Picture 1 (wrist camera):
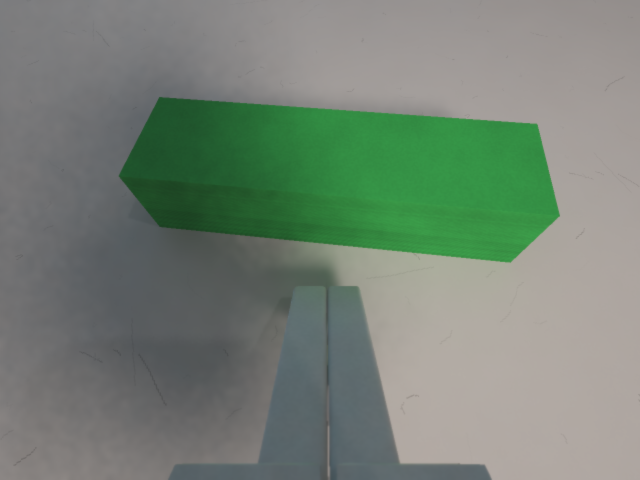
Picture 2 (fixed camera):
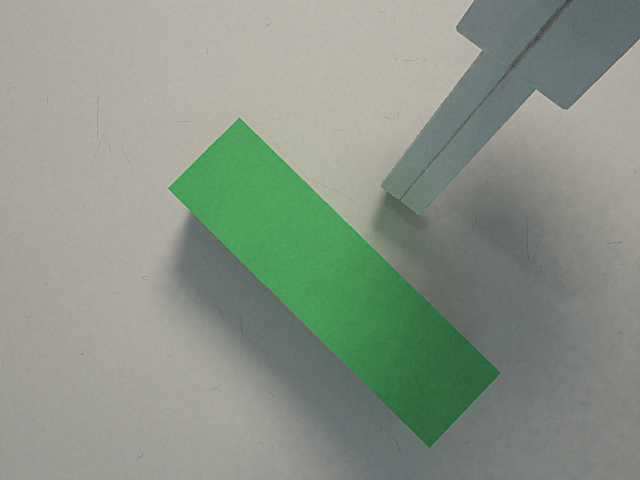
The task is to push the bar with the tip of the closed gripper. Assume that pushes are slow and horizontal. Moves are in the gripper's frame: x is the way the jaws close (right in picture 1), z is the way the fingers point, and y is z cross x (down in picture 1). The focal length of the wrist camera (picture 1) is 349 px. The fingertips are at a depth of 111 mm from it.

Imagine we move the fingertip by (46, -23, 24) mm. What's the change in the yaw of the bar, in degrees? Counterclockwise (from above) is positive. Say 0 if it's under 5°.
12

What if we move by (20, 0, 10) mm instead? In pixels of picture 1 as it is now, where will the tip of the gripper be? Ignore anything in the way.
(384, 293)

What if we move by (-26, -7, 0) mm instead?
(244, 289)

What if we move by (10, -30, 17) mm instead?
(354, 202)
